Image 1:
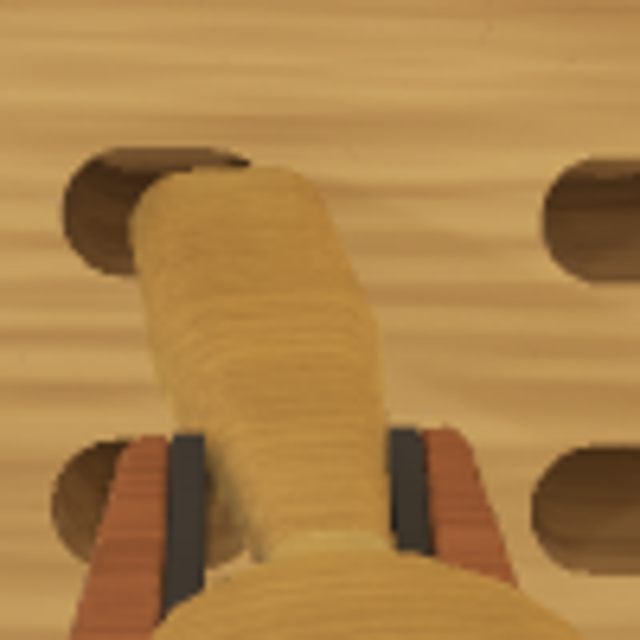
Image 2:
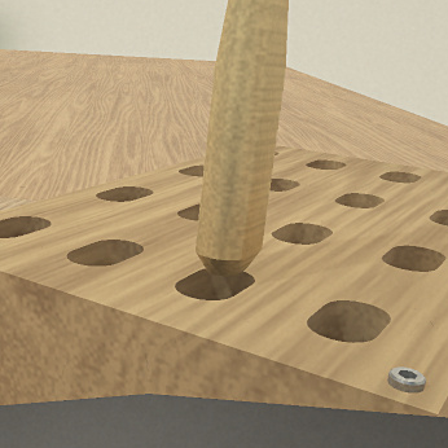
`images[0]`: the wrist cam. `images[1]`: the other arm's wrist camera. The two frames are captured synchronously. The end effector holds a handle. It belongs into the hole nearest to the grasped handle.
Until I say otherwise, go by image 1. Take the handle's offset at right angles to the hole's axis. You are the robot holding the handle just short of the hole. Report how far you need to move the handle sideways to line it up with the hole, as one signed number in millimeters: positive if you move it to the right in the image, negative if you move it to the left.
-5.0 mm
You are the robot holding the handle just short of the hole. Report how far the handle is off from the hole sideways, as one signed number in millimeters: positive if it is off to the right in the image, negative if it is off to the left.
+5.0 mm
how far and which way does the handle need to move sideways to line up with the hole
5.0 mm left
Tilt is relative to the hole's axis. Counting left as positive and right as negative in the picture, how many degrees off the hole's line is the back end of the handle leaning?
-3°
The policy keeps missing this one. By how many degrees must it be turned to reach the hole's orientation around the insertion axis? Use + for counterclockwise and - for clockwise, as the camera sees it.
-3°
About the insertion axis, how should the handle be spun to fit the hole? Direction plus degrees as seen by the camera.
CW 3°
